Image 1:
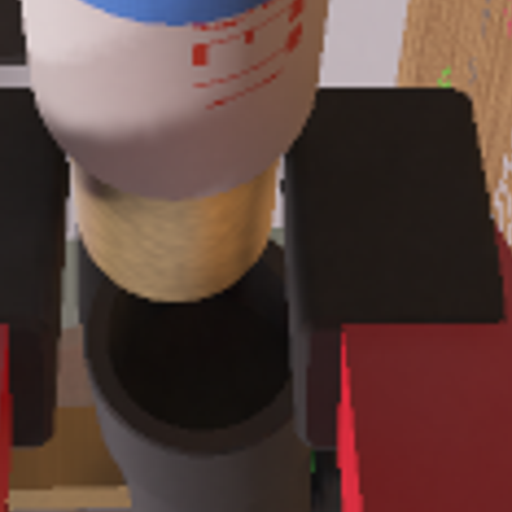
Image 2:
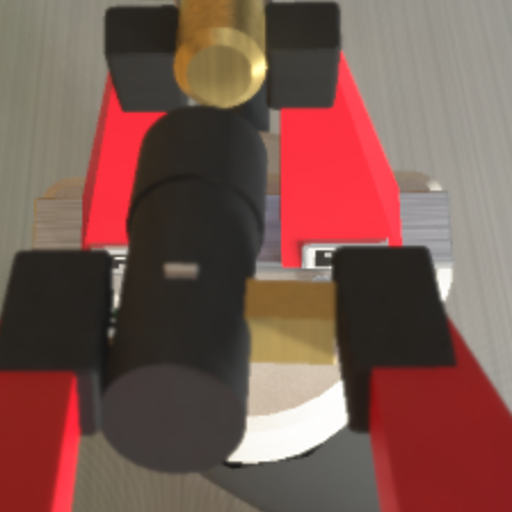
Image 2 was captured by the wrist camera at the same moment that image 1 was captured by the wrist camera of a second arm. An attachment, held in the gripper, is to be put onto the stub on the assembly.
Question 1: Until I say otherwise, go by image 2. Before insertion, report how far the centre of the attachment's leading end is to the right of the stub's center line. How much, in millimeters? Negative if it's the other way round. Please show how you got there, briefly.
Leading end at (203, 158), stub at (219, 74)
Gap along the axis ≈ 15.4 mm
Pushed straight on, it lands at (206, 98)
Its miss has a component of 11.8 px to the left
Scale that way ≈ 7.2 px/mm
Offset = 11.8 / 7.2 = 1.6 mm
=> -1.6
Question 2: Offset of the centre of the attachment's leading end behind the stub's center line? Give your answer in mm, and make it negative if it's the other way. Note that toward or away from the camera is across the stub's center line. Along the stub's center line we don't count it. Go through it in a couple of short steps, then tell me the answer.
Leading end at (203, 158), stub at (219, 74)
Gap along the axis ≈ 15.4 mm
Pushed straight on, it lands at (206, 98)
Its miss has a component of 25.0 px away from the viewer
Scale that way ≈ 6.3 px/mm
Offset = 25.0 / 6.3 = 4.0 mm
=> 4.0
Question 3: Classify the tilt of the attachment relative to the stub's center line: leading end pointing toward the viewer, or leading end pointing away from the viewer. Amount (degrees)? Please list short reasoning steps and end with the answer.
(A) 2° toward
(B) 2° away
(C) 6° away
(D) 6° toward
Leading end at (203, 158)
30 mm back along its center line: (185, 311)
If it were straight, that would be at (195, 303)
The difference has a component of 8.6 px away from the viewer
At about 7.18 px/mm, that's 8.6 / 7.18 = 1.2 mm
Its tail end leans asin(1.2 / 30) = 2° that way, so its leading end points toward the viewer
=> A
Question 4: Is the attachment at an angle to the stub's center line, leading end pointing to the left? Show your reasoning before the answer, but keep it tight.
Leading end at (203, 158)
30 mm back along its center line: (185, 311)
If it were straight, that would be at (195, 303)
The difference has a component of 10.0 px to the left
At about 8.98 px/mm, that's 10.0 / 8.98 = 1.1 mm
Its tail end leans asin(1.1 / 30) = 2° that way, so its leading end points to the right
=> No
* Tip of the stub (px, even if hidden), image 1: (175, 212)
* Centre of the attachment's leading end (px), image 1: (203, 333)
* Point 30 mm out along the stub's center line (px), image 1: (175, 334)
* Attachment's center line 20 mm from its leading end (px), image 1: (211, 413)
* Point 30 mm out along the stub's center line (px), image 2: (214, 196)
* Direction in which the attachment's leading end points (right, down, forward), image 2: [0.07, -0.51, 0.86]
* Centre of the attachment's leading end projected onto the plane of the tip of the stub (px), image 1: (205, 270)
